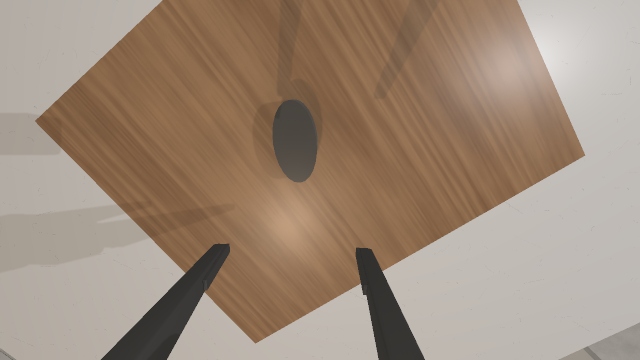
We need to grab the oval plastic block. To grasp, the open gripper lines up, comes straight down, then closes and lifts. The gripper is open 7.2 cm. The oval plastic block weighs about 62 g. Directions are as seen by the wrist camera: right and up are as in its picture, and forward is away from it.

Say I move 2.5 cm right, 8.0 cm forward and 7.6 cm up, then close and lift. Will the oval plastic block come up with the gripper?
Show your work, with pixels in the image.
Open fingertips: (289, 136) and (372, 138)
Their height above the table: 3.8 cm
Way in: clear.
Between the pads: nothing. They close 0.9 cm short of it.
Answer: No

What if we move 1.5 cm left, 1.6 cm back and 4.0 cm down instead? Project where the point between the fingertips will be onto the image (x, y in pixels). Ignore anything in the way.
(261, 335)
